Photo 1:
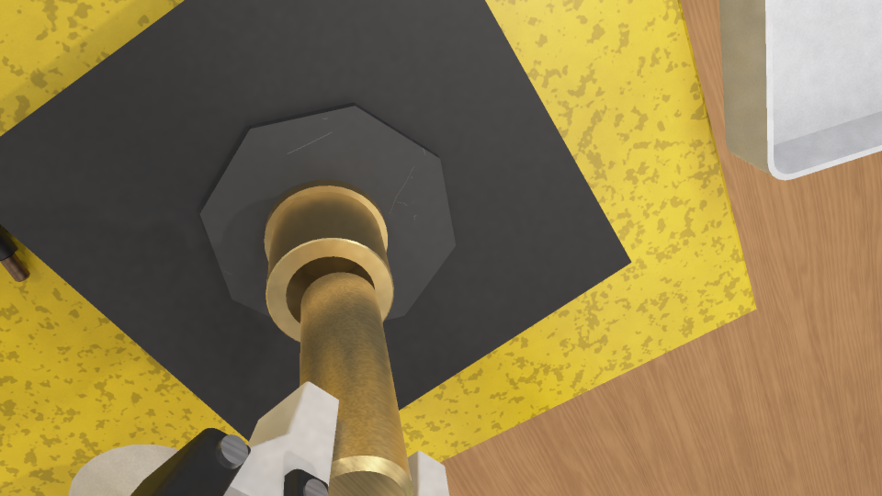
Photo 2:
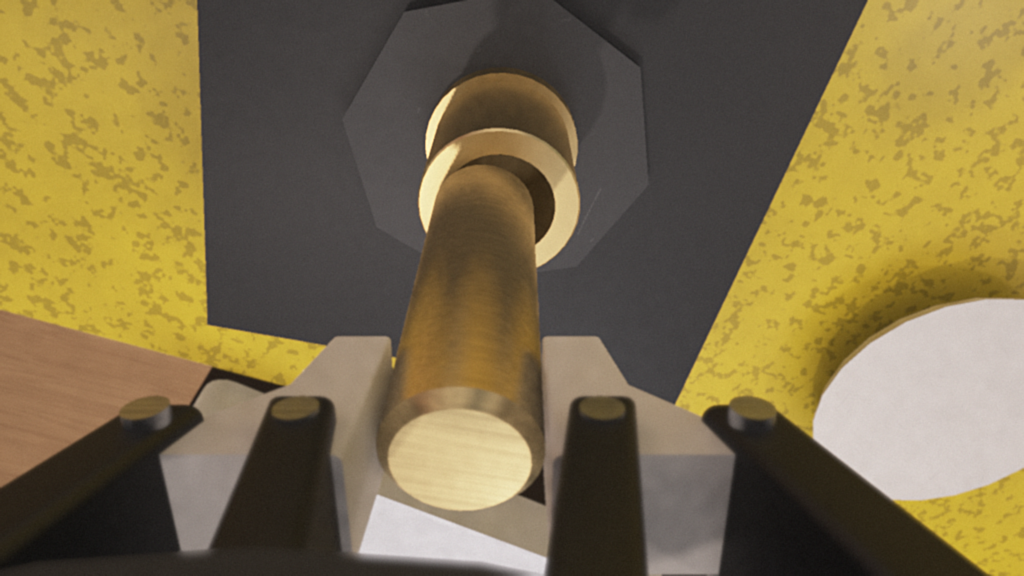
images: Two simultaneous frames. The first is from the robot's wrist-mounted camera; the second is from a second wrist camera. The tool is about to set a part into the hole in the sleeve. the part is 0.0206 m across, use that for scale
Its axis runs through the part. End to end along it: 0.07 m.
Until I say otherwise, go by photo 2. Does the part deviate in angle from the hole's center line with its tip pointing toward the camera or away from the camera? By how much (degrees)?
0 degrees
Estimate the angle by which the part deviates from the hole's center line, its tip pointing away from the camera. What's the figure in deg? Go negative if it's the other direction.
0
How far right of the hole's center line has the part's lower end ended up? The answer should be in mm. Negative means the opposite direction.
-3.1
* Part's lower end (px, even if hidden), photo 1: [339, 302]
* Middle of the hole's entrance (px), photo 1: [331, 295]
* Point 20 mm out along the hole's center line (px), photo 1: [334, 337]
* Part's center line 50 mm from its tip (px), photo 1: [350, 428]
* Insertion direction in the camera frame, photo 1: [-0.18, -0.44, 0.88]
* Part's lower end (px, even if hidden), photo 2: [484, 208]
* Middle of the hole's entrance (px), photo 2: [499, 207]
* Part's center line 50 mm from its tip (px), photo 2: [469, 356]
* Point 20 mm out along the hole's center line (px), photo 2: [496, 255]
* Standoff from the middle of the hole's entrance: 0.2 mm
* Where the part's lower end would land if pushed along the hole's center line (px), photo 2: [484, 207]
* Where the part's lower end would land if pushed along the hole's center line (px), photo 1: [339, 302]
